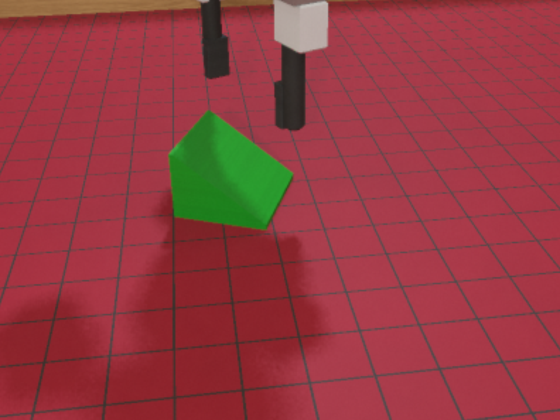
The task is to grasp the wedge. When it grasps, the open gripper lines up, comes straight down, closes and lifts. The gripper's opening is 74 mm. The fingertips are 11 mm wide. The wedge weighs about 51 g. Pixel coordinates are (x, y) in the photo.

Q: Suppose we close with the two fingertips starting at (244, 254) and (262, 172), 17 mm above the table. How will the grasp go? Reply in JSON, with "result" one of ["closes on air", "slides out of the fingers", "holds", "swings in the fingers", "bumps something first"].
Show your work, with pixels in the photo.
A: Way in: clear.
Between the pads: nothing. They close 4 mm short of it.
Answer: {"result": "closes on air"}
